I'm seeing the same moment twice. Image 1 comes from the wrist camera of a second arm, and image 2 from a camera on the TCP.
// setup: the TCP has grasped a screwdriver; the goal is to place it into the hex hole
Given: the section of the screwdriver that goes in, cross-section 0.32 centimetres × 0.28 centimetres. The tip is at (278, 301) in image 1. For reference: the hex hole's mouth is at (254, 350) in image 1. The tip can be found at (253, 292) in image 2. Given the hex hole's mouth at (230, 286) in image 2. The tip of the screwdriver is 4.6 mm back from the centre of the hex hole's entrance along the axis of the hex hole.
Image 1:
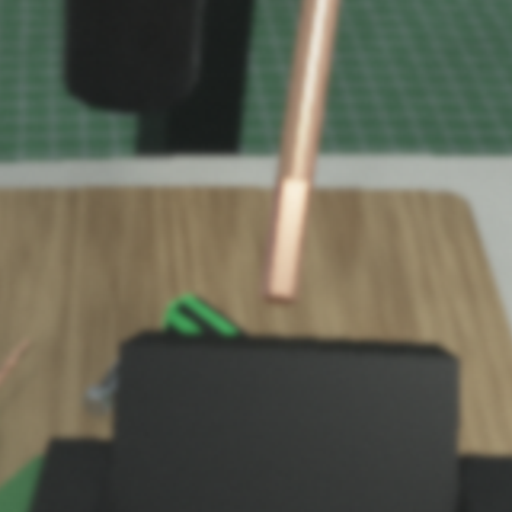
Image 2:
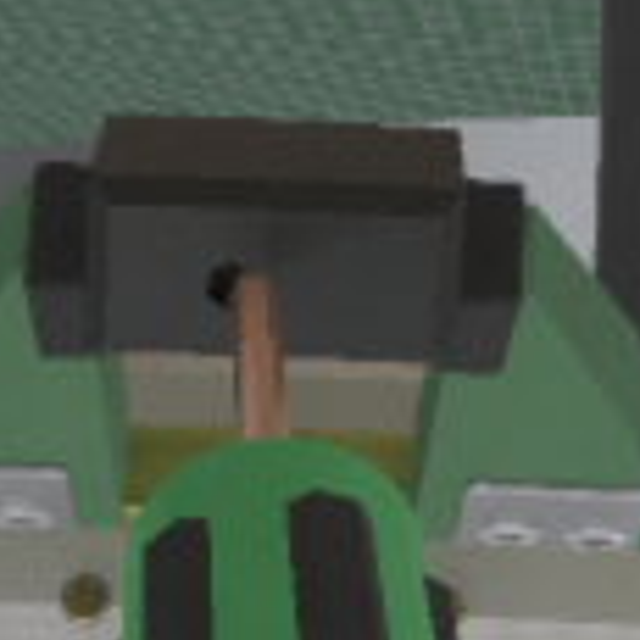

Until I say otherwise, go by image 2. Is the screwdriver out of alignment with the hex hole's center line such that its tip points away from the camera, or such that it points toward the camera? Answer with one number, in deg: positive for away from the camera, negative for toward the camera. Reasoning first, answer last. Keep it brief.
If it were straight, the screwdriver would be seen about 21° from end-on
It's seen about 25° from end-on
Its tail end leans 25 - 21 = 4° away from the camera, so its tip points toward the camera
Answer: -4

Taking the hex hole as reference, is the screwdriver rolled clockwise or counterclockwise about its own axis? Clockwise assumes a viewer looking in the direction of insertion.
Clockwise

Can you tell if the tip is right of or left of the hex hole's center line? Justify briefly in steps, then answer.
Tip at (253, 292), hex hole at (230, 286)
Gap along the axis ≈ 4.6 mm
Pushed straight in, it lands at (255, 268)
Its miss has a component of 22.8 px right
Scale that way ≈ 14.63 px/mm
Offset = 22.8 / 14.63 = 1.6 mm
Answer: Right

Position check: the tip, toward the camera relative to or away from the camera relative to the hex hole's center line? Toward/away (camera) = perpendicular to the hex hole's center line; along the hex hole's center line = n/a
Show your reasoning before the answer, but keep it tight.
Image 2: tip at (253, 292), hex hole at (230, 286)
Image 1: tip at (278, 301), hex hole at (254, 350)
Let g be the gap along the axis, d the offset away from image 2's camera, and s the offset to the right in image 2
s ≈ 1.6 mm
In image 2 it looks 0.3 mm out along the axis: 0.36 g + 0.93 d - 0.01 s = 0.3
In image 1 it looks 4.0 mm out along the axis: 0.96 g + 0.29 d + 0.03 s = 4.0
Solving: g = 4.5 mm, d = -1.4 mm
Answer: Toward

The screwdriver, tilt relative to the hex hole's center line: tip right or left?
Left

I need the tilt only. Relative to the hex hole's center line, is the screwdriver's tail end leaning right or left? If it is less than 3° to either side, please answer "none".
Right
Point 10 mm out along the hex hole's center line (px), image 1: (262, 233)
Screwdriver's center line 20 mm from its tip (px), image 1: (309, 78)
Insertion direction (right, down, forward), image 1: [-0.01, 0.98, -0.19]
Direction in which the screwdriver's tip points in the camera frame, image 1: [-0.09, 0.99, -0.14]
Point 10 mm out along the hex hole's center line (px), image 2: (223, 340)
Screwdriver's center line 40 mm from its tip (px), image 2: (277, 609)
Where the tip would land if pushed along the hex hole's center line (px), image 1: (275, 356)

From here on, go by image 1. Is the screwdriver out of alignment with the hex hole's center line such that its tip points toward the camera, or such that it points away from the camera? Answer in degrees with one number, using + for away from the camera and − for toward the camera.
4

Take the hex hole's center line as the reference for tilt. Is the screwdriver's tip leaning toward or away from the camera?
It's leaning away from the camera.
